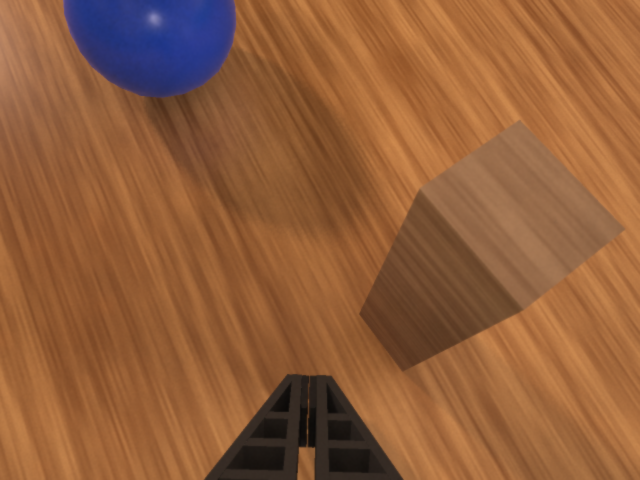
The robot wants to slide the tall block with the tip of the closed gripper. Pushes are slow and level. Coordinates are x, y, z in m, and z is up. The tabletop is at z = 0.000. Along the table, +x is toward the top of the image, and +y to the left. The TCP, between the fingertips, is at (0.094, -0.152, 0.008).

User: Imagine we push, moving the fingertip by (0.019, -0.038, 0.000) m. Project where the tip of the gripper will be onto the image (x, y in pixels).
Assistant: (421, 336)

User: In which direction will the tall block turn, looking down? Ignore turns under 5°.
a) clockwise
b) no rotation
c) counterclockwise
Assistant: c

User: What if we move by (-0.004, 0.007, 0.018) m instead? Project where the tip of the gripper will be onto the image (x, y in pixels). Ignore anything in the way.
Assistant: (285, 406)

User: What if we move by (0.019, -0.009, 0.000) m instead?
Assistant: (336, 335)
